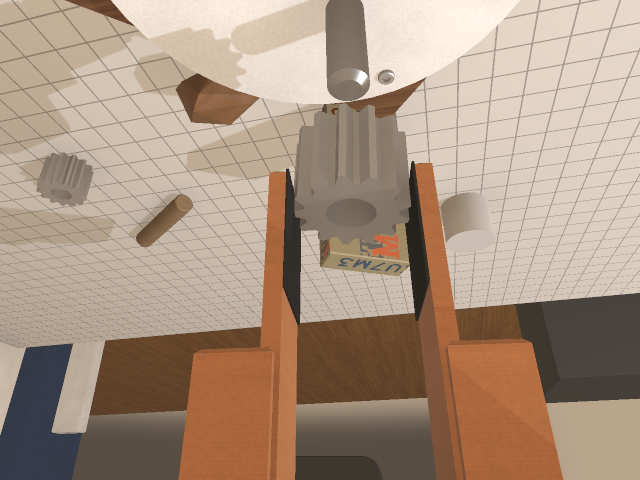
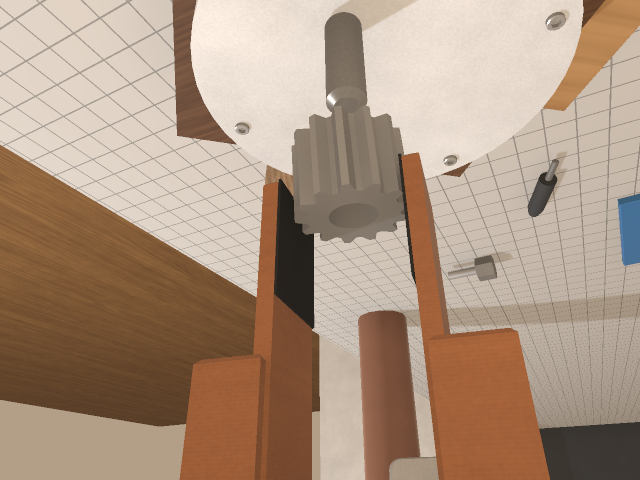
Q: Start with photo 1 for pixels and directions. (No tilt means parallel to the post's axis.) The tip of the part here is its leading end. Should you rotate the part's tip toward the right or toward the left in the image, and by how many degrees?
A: Toward the left, 2°
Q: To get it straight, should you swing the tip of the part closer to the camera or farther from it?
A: closer
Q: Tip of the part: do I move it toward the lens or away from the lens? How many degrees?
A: Toward the lens, 3°
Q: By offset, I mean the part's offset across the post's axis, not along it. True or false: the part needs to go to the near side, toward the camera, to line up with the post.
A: True
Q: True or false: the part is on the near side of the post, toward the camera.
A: False
